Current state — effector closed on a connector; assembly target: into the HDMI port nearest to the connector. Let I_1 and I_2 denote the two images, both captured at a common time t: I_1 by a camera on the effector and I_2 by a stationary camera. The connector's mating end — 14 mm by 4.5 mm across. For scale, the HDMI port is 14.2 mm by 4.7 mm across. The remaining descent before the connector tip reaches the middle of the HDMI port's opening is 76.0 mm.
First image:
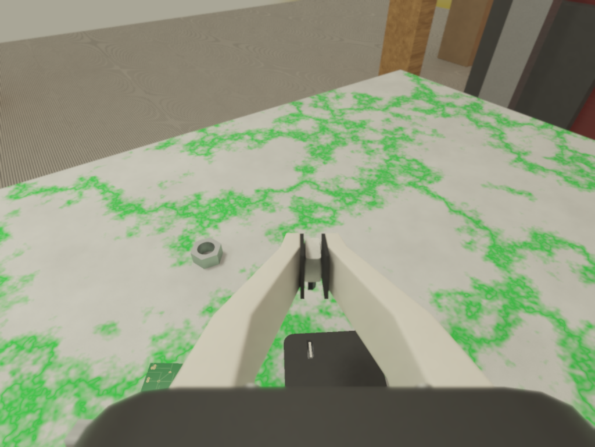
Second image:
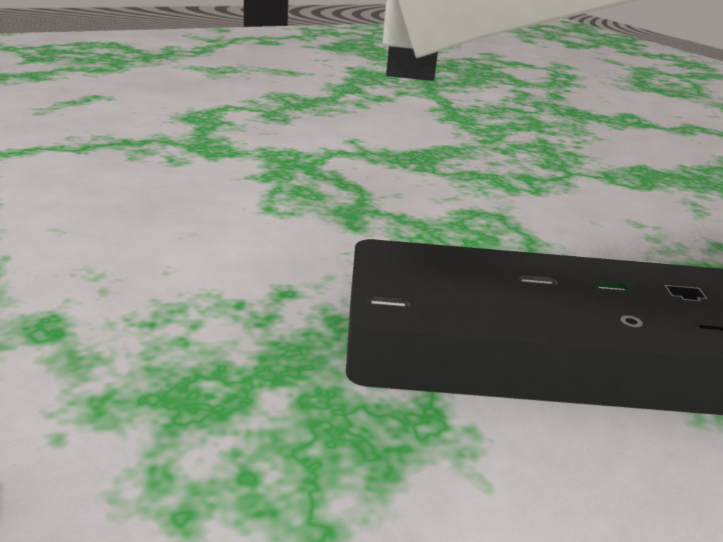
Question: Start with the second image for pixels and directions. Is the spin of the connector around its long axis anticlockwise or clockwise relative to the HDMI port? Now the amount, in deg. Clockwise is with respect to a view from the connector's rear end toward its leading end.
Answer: Clockwise, 3°
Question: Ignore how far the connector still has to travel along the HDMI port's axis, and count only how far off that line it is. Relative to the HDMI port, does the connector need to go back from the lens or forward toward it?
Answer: Back from the lens, 1.3 mm.
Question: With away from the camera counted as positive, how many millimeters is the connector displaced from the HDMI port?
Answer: -1.3 mm
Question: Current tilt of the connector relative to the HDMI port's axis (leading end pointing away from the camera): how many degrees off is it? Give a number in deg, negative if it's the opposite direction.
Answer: 0
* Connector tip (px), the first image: (311, 280)
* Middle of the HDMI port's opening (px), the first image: (310, 348)
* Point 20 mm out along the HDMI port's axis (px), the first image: (311, 334)
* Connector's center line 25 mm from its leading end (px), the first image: (312, 249)
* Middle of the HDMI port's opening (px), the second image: (388, 301)
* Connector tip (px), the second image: (410, 77)
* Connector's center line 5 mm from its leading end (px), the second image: (412, 59)
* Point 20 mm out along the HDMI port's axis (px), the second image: (394, 248)
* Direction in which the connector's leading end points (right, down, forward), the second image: [-0.08, 0.88, 0.47]
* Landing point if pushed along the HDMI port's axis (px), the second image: (384, 302)
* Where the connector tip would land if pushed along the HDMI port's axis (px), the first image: (308, 347)
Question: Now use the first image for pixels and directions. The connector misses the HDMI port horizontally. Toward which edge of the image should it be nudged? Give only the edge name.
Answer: right
